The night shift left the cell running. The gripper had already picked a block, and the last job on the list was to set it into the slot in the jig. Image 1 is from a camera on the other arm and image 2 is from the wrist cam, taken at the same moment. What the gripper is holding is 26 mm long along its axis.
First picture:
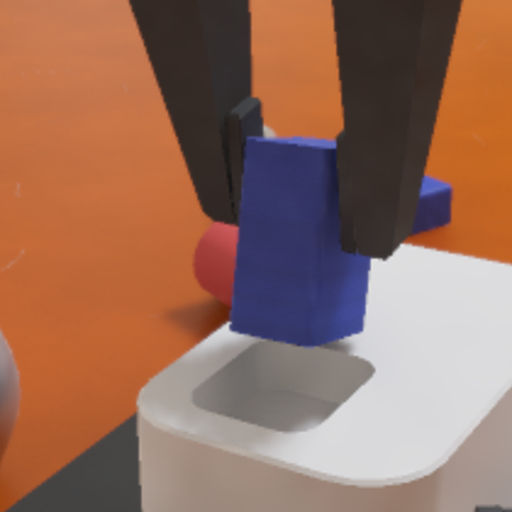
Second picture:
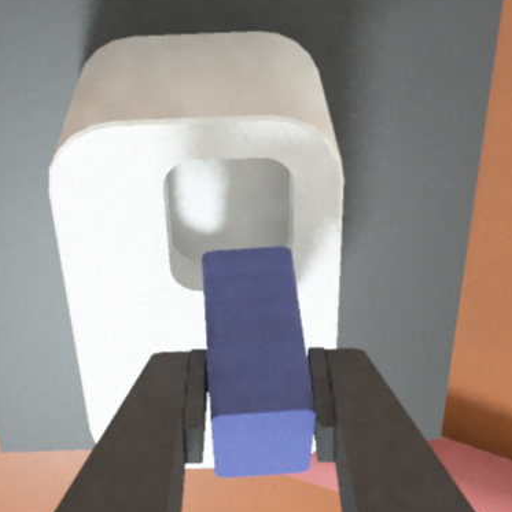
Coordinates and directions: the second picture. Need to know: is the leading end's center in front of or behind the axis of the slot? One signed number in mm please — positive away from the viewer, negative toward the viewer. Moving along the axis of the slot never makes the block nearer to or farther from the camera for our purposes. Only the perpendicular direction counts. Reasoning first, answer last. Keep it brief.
The second picture: leading end at (247, 285), slot at (229, 227)
The first picture: leading end at (297, 331), slot at (284, 382)
Let g be the gap along the axis, d the offset away from the second picture's camera, and s the offset to the right in the second picture
s ≈ 2.2 mm
In the second picture it looks 8.5 mm out along the axis: 0.56 g + 0.83 d - 0.01 s = 8.5
In the first picture it looks 7.0 mm out along the axis: 0.88 g + 0.41 d + 0.22 s = 7.0
Solving: g = 3.8 mm, d = 7.7 mm
Answer: 7.7

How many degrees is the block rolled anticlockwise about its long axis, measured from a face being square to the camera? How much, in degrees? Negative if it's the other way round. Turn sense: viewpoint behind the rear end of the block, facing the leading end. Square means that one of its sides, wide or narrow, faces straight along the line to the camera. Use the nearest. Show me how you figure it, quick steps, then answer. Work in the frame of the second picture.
Across its leading end, its midline runs from (203, 287) to (290, 282)
Square to the camera, that would run from (203, 289) to (290, 281)
So it's rolled about 3° clockwise
Answer: -3

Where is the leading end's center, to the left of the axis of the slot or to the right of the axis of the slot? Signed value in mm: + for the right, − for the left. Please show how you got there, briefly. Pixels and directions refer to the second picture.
Leading end at (247, 285), slot at (229, 227)
Gap along the axis ≈ 3.7 mm
Pushed straight in, it lands at (246, 270)
Its miss has a component of 14.6 px to the right
Scale that way ≈ 6.74 px/mm
Offset = 14.6 / 6.74 = 2.2 mm
Answer: 2.2

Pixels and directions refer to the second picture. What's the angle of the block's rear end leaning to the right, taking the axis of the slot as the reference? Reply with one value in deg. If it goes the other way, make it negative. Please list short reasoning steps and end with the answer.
Leading end at (247, 285)
20 mm back along its center line: (258, 406)
If it were straight, that would be at (252, 381)
The difference has a component of 5.8 px to the right
At about 7.73 px/mm, that's 5.8 / 7.73 = 0.8 mm
Its rear end leans asin(0.8 / 20) = 2° that way, so its leading end points to the left
Answer: 2

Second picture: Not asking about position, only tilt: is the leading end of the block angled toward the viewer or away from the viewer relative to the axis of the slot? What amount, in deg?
15° toward

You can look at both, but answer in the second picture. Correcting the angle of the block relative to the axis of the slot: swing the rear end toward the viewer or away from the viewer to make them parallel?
Toward

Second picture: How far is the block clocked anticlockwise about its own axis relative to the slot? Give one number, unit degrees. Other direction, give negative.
0
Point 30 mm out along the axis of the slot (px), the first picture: (284, 165)
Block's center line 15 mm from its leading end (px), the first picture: (308, 221)
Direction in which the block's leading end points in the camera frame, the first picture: [-0.08, 0.98, 0.18]
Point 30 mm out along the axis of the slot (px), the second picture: (234, 371)
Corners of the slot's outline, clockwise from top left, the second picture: (160, 161), (294, 156), (293, 288), (171, 292)
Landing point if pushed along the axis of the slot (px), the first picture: (297, 355)

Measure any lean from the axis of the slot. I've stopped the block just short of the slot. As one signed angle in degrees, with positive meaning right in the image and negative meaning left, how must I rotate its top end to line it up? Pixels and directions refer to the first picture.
-5°

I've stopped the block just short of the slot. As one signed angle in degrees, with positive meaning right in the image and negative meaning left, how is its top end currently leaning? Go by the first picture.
5°
